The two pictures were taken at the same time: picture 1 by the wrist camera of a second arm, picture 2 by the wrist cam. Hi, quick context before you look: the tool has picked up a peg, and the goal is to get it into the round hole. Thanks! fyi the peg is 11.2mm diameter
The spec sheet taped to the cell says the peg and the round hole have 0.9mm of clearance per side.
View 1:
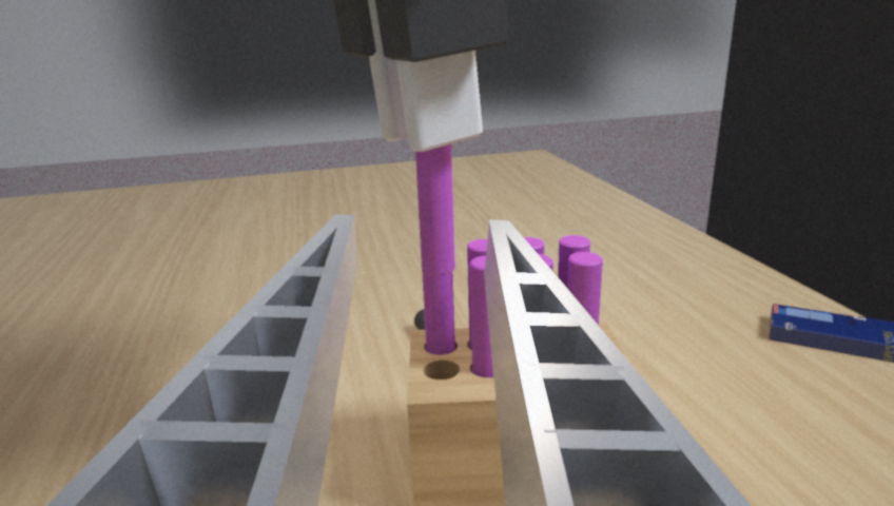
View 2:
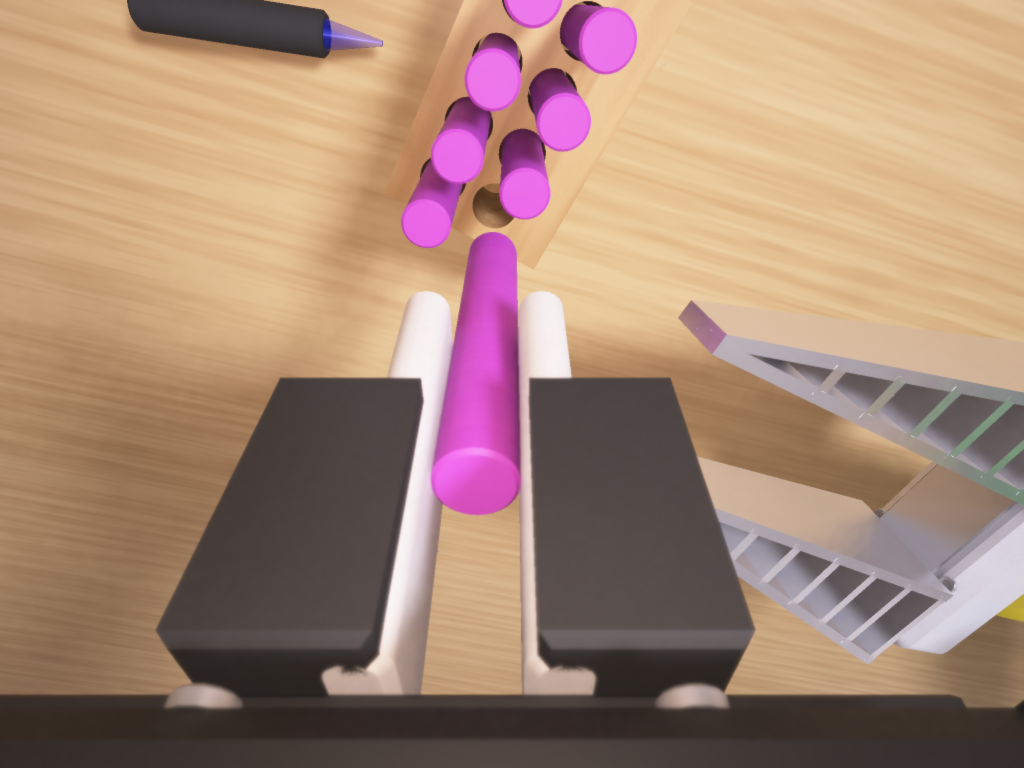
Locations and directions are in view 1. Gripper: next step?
It's lined up and straight, so push it straight in.
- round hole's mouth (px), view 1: (441, 369)
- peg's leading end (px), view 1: (438, 269)
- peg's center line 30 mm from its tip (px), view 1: (434, 180)
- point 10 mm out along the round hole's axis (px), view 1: (440, 345)
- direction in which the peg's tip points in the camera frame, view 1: [0.03, 0.93, 0.37]
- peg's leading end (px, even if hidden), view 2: (493, 254)
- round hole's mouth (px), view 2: (494, 206)
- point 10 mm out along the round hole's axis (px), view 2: (494, 217)
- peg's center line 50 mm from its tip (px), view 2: (484, 366)
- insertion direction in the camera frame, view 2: [0.00, -0.55, 0.84]
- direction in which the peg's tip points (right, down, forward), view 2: [0.00, -0.55, 0.84]
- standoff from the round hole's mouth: 39 mm
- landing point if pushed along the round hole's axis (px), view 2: (496, 205)
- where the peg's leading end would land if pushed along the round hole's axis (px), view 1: (442, 370)
